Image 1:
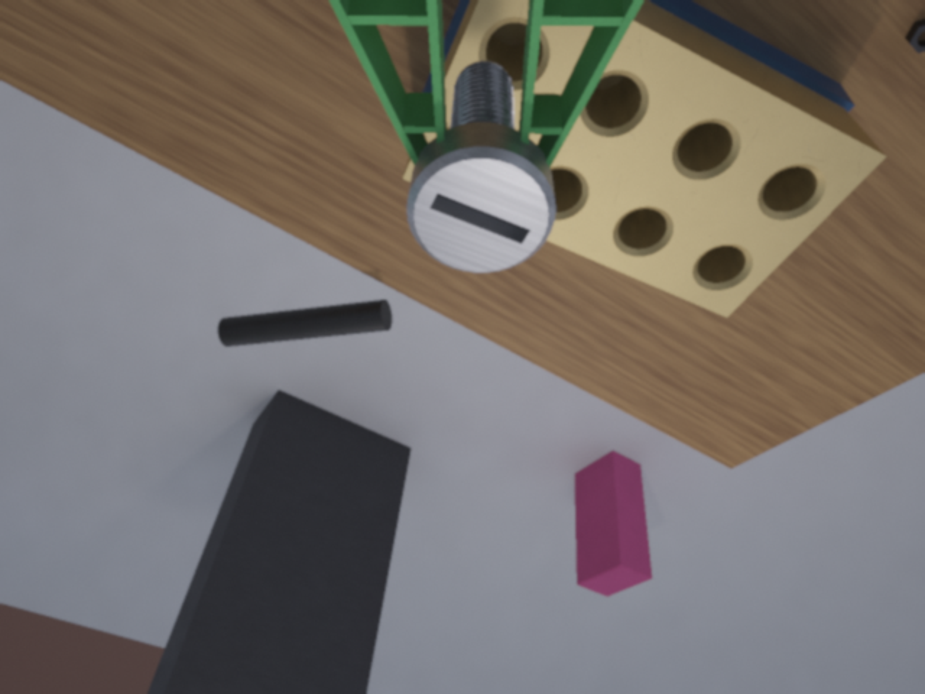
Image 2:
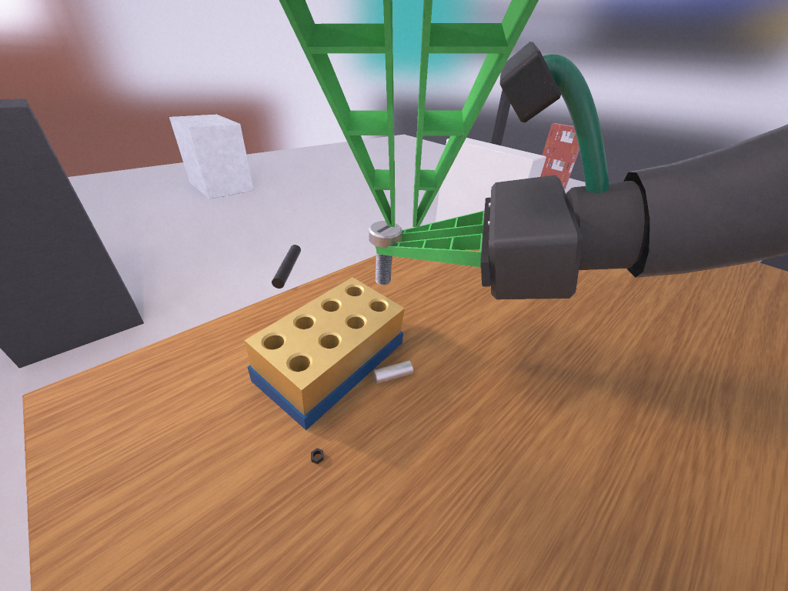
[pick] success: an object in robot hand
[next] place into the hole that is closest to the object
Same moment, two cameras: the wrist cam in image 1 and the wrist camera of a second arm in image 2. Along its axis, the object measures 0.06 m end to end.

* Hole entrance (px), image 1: (514, 55)
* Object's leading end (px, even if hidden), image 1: (483, 89)
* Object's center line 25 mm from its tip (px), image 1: (482, 134)
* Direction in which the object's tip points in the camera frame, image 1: [0.03, -0.71, 0.70]
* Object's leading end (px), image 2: (383, 280)
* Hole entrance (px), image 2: (378, 304)
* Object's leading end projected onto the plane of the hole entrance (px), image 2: (380, 300)
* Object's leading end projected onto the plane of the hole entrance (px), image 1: (487, 54)

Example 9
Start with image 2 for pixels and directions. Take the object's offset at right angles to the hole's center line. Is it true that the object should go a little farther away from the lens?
No

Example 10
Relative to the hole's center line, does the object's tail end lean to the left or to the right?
Left

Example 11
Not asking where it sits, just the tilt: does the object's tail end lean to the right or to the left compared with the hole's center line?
Left

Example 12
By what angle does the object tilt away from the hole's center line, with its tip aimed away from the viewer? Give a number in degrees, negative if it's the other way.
2

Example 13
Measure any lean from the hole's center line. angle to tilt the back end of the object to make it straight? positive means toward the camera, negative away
-2°

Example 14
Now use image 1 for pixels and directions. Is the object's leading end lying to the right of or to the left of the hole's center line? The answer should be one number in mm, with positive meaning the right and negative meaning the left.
-8

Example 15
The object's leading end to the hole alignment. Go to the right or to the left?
Right

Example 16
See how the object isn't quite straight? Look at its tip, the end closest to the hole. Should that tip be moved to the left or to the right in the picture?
Right
